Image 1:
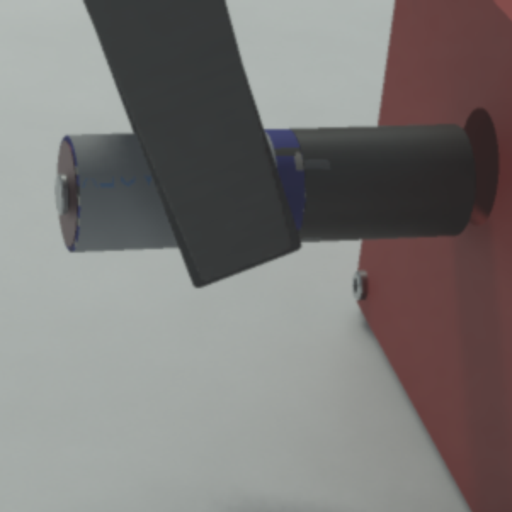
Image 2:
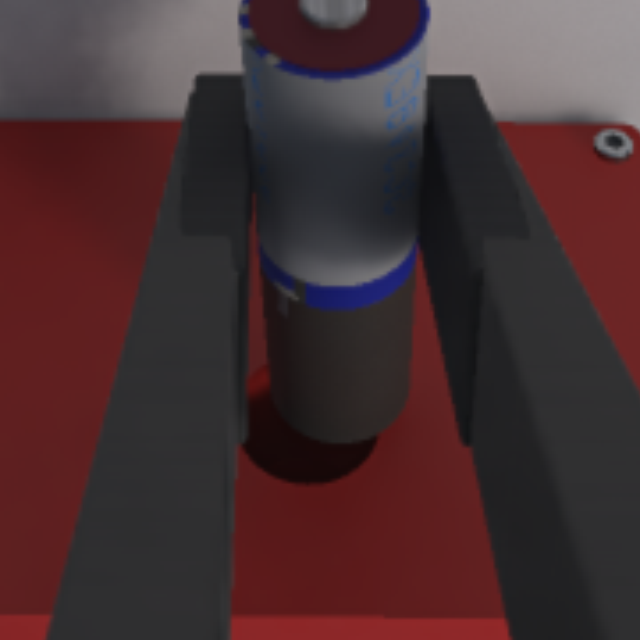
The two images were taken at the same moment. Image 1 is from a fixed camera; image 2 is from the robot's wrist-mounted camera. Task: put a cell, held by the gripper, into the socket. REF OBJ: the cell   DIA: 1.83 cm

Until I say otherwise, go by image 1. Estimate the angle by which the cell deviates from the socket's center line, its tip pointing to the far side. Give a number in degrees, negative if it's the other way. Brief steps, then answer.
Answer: If it were straight, the cell would be seen about 70° from end-on
It's seen about 68° from end-on
Its rear end leans 70 - 68 = 2° to the near side, so its tip points to the far side
=> 2
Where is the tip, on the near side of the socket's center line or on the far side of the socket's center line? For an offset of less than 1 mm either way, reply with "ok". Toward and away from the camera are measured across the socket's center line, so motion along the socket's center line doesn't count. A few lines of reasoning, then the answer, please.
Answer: Image 1: tip at (455, 180), socket at (478, 167)
Image 2: tip at (339, 381), socket at (307, 416)
Let g be the gap along the axis, d the offset away from image 1's camera, and s the offset downward in image 1
s ≈ 2.0 mm
In image 1 it looks 3.6 mm out along the axis: 0.94 g + 0.34 d = 3.6
In image 2 it looks 4.0 mm across the axis (right is positive): 0.88 d - 0.47 s = 4.0
Solving: g = 1.8 mm, d = 5.6 mm
=> far side
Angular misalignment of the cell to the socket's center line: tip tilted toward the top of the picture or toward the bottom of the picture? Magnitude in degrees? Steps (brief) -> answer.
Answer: Tip at (455, 180)
50 mm back along its center line: (159, 190)
If it were straight, that would be at (156, 183)
The difference has a component of 7.3 px toward the bottom of the picture
At about 6.37 px/mm, that's 7.3 / 6.37 = 1.1 mm
Its rear end leans asin(1.1 / 50) = 1° that way, so its tip points toward the top of the picture
=> up, 1 degree
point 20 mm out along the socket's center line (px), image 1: (358, 168)
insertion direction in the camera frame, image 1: [0.98, -0.04, 0.19]
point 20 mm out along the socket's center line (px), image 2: (311, 327)
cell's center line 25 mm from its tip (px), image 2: (337, 264)
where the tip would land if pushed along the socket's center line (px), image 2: (339, 388)
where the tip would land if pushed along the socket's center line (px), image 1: (465, 180)
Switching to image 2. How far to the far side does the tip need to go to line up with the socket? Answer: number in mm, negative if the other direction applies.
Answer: -4.5
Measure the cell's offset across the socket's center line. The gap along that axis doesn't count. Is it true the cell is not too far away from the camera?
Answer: No
